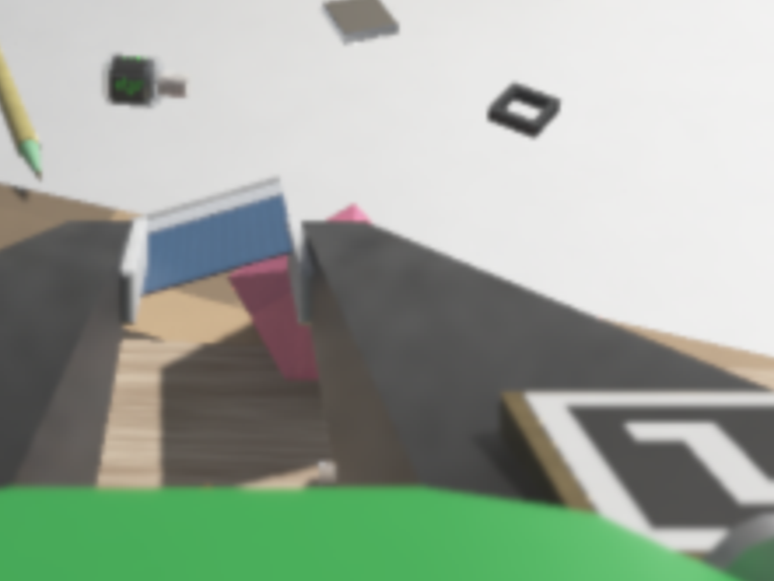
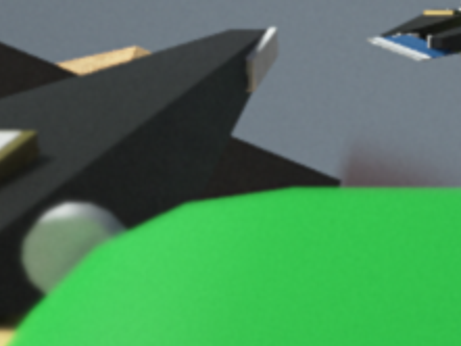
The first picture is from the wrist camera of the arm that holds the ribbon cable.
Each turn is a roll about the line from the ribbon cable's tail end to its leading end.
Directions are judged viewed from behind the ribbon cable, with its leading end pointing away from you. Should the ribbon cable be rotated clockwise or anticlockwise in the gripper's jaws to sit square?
Clockwise
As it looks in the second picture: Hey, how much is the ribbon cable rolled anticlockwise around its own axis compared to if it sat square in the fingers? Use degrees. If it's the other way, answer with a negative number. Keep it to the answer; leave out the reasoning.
-17
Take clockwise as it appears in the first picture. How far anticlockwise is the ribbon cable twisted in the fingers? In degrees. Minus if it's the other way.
17
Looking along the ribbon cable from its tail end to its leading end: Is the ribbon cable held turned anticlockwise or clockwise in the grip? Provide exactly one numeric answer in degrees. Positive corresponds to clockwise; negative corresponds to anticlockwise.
-17
